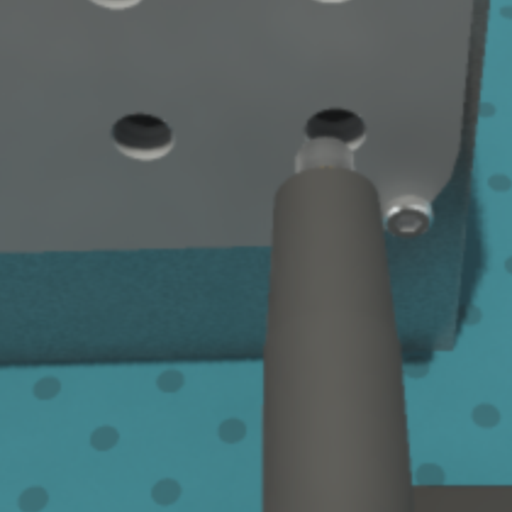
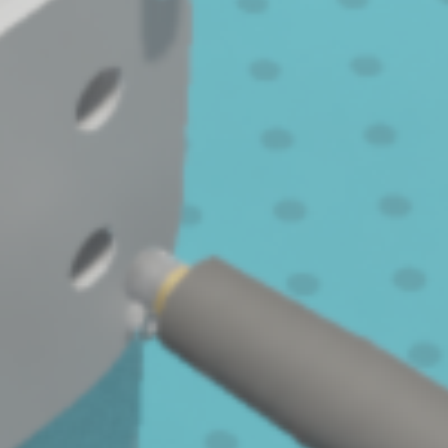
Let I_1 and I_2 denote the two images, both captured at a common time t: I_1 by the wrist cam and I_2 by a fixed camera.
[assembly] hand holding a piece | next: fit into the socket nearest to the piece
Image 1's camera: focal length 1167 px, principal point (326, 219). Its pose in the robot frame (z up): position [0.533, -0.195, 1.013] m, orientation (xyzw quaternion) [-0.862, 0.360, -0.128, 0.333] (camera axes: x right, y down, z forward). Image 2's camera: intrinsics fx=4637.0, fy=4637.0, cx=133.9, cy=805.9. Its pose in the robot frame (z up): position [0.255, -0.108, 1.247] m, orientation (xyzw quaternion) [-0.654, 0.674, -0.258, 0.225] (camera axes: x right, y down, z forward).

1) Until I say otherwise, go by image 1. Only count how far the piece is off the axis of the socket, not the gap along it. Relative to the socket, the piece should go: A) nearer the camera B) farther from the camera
B

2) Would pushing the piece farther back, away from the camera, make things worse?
No

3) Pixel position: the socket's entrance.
(335, 132)

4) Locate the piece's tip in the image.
(324, 156)

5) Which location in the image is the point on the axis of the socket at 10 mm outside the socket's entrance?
(337, 198)

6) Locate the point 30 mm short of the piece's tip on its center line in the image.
(334, 404)

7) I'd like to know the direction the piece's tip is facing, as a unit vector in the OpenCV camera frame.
[-0.03, -0.75, 0.66]

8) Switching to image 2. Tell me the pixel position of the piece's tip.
(141, 271)

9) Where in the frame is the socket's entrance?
(93, 257)

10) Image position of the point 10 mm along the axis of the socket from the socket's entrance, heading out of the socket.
(167, 305)

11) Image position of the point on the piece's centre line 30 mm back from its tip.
(375, 418)

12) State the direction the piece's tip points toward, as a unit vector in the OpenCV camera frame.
[-0.76, -0.52, 0.40]

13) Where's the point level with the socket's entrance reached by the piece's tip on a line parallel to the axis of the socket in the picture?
(86, 236)

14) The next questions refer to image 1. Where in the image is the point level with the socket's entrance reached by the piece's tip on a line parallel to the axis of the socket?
(323, 107)
